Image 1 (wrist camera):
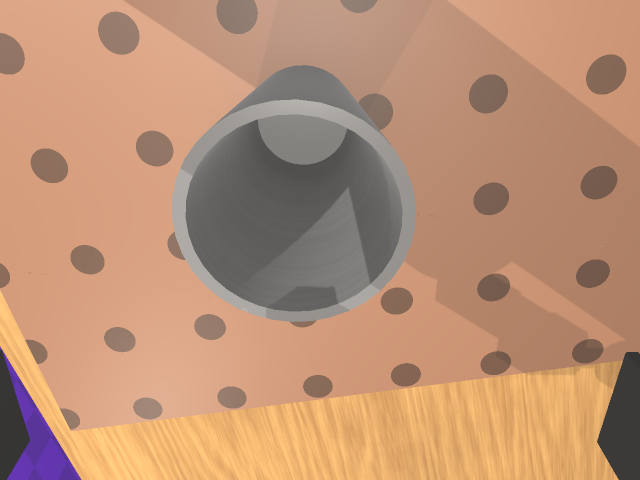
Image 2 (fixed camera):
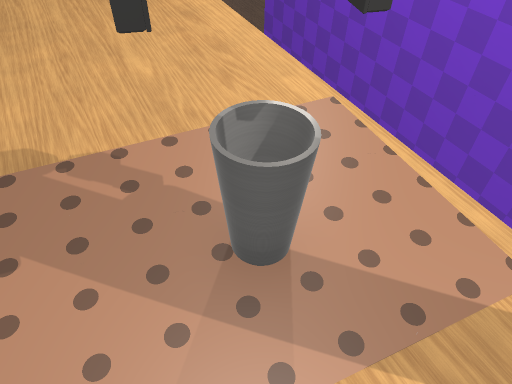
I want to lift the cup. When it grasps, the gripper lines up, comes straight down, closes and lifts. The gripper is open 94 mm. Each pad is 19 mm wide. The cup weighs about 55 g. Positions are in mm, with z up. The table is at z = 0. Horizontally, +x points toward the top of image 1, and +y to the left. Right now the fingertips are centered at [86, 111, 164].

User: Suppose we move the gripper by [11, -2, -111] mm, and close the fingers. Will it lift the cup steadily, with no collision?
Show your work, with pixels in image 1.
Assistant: Open fingertips: [177, 131] and [464, 133]
Their height above the table: 53 mm
Way in: clear.
The fingers overlap it by 48 mm from their tips.
Width at the pads: 59 mm
Once gripped, the pads press on it head-on.
Weight: about 55 g
Center of mass: [299, 157], 10 mm horizontally from the middle of where it's gripped
The pads can hold that.
Answer: Yes.

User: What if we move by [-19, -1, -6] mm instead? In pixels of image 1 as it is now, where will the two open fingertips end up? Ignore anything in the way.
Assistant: [64, 448] and [574, 450]
